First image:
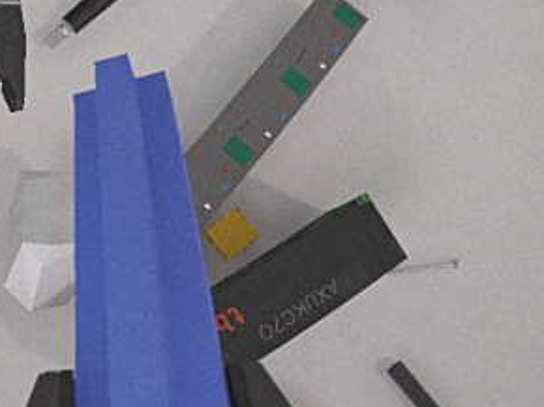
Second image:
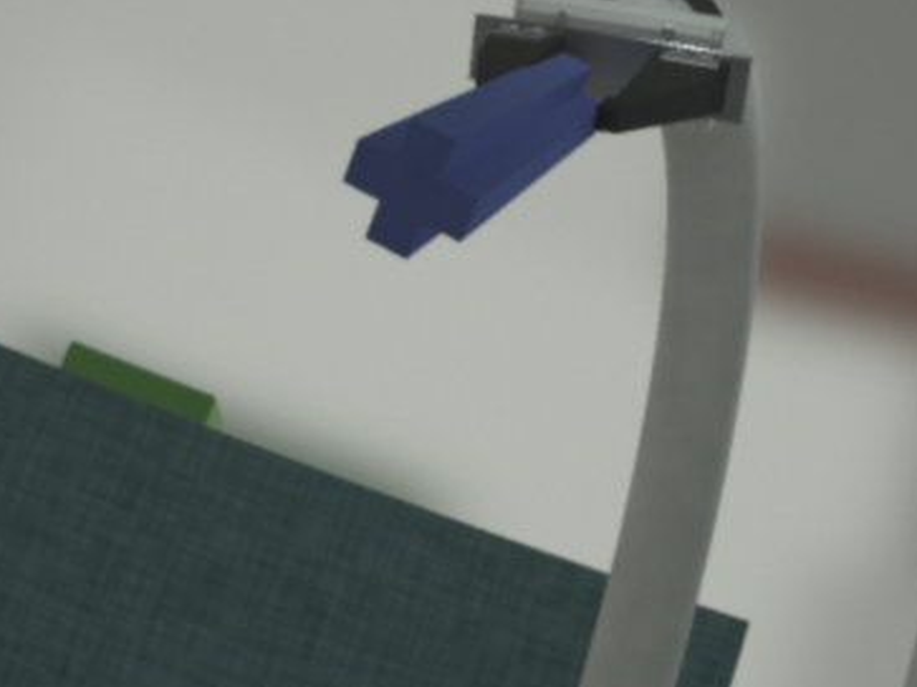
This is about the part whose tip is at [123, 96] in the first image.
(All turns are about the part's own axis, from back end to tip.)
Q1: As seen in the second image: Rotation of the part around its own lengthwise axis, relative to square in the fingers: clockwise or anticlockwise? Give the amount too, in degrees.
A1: Clockwise, 17 degrees
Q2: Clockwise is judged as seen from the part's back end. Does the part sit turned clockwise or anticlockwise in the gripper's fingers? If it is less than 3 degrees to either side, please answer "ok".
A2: Anticlockwise
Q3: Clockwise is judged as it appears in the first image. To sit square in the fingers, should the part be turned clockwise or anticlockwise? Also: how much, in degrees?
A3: Clockwise, 17 degrees
